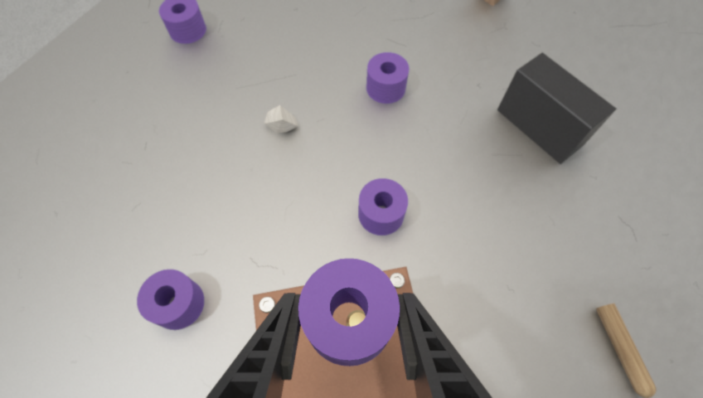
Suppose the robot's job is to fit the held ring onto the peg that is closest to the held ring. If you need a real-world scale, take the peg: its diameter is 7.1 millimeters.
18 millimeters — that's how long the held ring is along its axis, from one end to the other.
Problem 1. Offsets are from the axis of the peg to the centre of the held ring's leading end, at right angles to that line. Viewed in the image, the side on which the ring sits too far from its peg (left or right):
Left
